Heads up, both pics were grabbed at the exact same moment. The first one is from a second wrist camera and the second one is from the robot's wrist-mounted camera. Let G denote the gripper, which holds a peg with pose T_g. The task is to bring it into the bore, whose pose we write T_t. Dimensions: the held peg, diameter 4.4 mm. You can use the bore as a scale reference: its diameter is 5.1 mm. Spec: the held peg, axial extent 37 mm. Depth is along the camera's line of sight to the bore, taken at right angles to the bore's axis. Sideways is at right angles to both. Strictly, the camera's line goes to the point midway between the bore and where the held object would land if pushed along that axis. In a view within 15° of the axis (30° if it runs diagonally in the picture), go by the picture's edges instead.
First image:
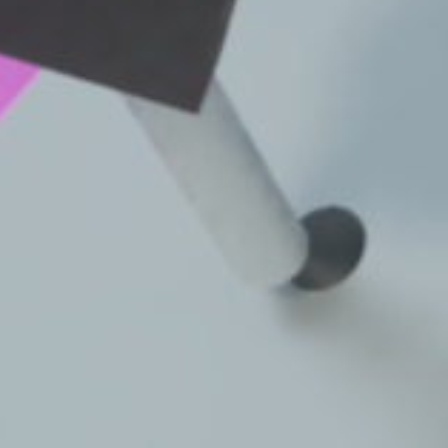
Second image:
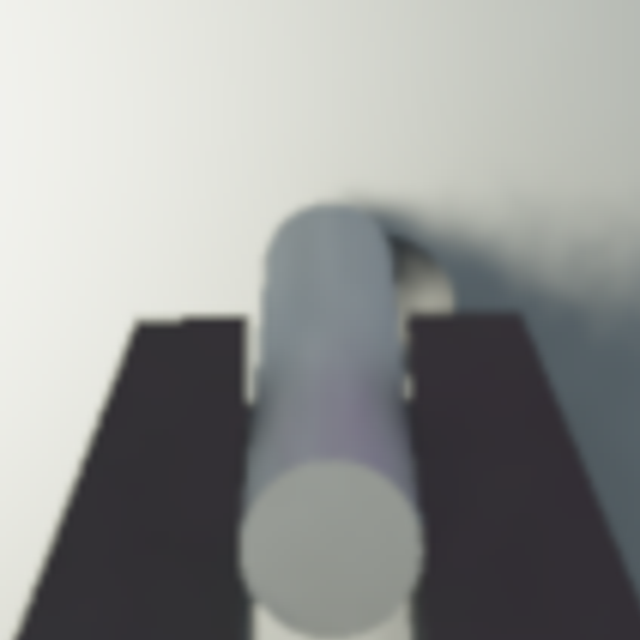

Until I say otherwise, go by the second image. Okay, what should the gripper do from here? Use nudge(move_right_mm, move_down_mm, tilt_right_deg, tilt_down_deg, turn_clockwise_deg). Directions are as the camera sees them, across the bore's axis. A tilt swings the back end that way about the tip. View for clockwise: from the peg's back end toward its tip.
nudge(1.6, 1.6, -4, -7, 0)
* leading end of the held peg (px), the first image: [268, 251]
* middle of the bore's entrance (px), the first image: [322, 248]
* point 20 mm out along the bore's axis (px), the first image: [139, 44]
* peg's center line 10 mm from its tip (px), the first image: [204, 144]
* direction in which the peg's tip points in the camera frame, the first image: [0.37, 0.64, 0.68]
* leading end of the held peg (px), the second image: [327, 266]
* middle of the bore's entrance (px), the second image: [379, 307]
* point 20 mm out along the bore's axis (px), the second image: [339, 357]
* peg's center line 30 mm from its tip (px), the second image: [330, 478]
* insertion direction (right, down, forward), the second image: [0.07, 0.12, 0.99]
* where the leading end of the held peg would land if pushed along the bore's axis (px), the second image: [332, 261]
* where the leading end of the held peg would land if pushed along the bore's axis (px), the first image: [289, 273]
